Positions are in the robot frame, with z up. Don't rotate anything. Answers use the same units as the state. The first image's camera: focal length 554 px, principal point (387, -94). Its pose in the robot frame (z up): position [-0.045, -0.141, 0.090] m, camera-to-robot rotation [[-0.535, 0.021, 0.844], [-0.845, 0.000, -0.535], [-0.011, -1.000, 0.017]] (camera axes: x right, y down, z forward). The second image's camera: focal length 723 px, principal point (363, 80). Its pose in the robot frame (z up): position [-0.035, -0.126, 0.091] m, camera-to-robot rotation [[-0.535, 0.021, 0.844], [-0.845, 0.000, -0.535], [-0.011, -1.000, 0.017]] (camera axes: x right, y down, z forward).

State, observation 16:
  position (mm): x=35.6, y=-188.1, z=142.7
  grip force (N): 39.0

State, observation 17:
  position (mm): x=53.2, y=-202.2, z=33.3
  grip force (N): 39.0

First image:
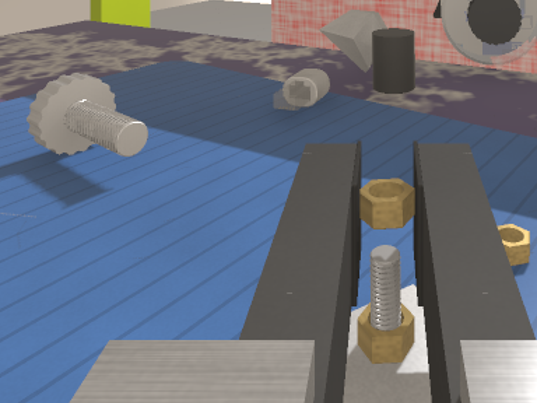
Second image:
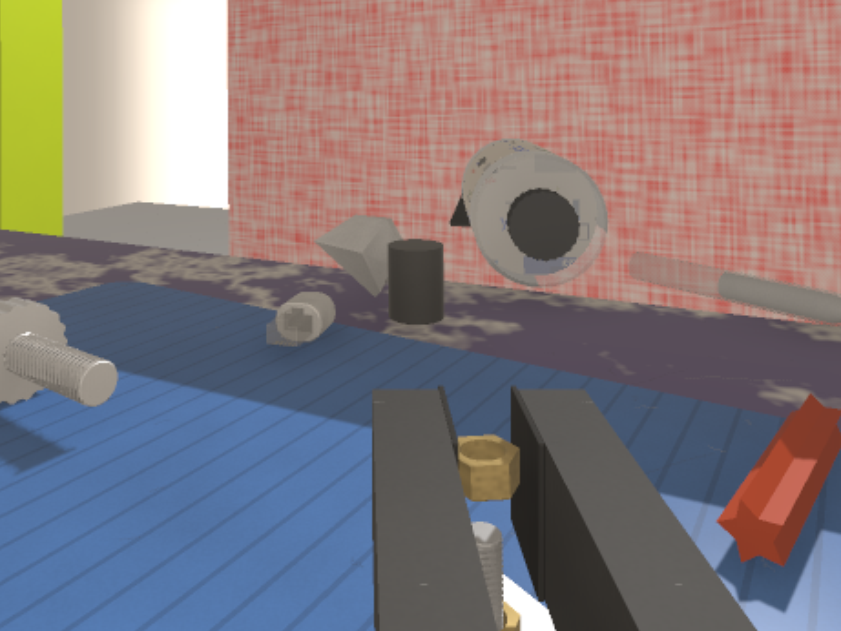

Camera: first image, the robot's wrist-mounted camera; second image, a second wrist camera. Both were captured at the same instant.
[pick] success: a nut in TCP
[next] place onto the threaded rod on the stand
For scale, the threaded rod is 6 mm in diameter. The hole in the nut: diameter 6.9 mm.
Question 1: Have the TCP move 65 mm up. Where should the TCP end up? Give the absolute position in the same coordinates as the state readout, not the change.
x=53.2, y=-202.2, z=98.3
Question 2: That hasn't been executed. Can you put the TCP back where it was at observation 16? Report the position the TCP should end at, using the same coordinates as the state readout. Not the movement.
x=35.6, y=-188.1, z=142.7
